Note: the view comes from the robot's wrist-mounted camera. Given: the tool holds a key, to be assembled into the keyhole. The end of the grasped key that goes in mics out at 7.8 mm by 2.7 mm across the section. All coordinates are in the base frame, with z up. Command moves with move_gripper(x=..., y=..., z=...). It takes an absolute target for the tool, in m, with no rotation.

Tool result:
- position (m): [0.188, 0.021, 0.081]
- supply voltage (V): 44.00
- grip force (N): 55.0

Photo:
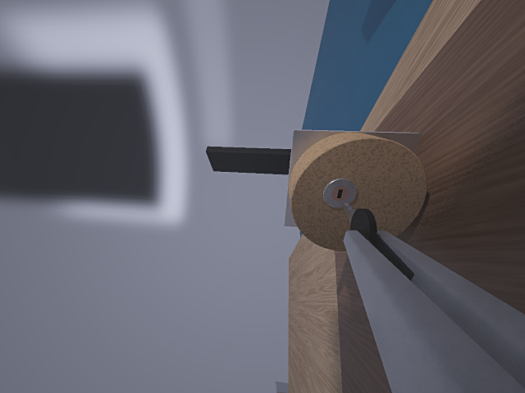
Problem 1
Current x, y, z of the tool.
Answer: [0.188, 0.021, 0.081]
